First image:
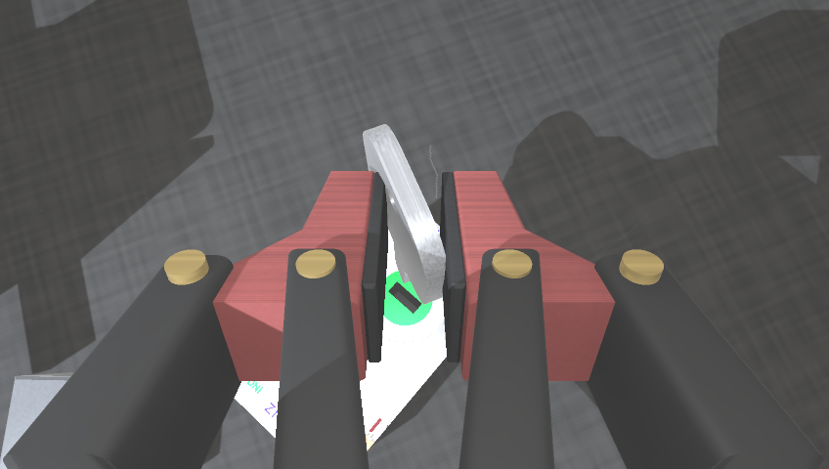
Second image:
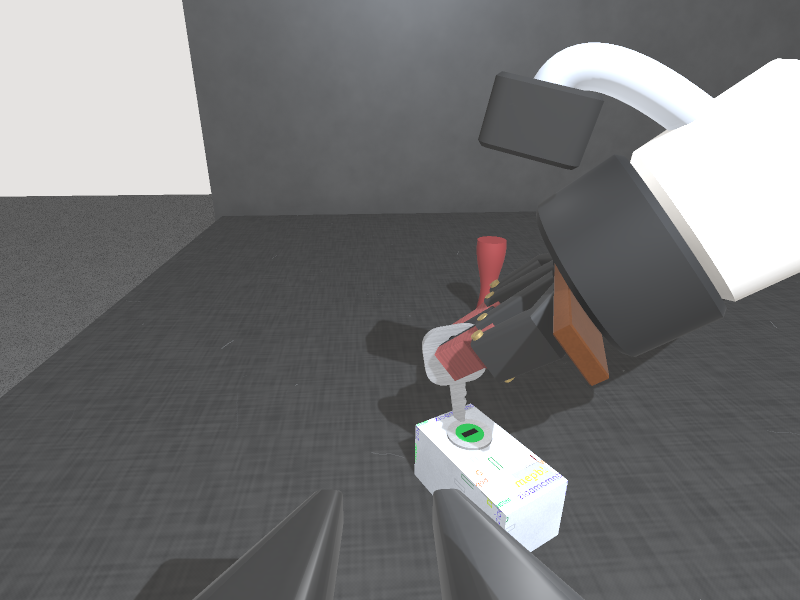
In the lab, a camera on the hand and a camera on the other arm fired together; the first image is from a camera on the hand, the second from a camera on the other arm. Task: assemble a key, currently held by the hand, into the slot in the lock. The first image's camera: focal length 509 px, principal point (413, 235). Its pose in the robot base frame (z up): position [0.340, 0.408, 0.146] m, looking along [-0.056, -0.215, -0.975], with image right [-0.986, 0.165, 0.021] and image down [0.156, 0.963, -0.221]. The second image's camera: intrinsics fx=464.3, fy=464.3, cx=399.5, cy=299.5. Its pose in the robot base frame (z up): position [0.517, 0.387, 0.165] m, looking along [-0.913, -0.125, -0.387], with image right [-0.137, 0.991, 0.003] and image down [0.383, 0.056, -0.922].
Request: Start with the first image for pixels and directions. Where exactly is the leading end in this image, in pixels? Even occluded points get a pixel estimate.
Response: (406, 277)
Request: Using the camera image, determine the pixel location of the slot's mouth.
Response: (405, 297)
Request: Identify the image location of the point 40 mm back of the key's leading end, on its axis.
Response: (403, 204)
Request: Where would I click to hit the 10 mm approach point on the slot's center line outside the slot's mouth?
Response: (405, 293)
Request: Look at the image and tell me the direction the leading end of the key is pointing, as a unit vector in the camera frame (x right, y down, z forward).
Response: [0.00, 0.36, 0.93]
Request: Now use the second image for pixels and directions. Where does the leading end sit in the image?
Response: (462, 419)
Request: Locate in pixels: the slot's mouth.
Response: (469, 432)
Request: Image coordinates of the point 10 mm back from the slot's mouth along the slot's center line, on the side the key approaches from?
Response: (471, 415)
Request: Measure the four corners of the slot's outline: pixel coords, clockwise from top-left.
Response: (460, 433), (474, 427), (478, 431), (465, 437)
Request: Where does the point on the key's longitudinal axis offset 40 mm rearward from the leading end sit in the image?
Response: (453, 343)
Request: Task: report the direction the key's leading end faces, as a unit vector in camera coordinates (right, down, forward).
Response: [0.15, 0.92, 0.36]
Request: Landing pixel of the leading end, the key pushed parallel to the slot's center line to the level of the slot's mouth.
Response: (461, 430)
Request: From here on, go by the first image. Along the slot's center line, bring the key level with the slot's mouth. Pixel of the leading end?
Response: (406, 281)
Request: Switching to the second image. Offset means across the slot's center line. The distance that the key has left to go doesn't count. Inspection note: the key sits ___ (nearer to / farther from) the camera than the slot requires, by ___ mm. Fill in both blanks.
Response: Farther from, 1 mm
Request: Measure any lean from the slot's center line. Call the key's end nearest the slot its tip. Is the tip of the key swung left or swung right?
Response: It's swung right.
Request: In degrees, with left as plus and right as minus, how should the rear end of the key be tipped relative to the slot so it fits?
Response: -9°
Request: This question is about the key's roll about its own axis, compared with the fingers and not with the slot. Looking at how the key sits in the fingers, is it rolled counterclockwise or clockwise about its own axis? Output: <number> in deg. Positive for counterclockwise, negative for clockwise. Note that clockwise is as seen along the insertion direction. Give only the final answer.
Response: +22
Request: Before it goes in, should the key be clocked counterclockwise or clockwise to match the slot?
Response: counterclockwise
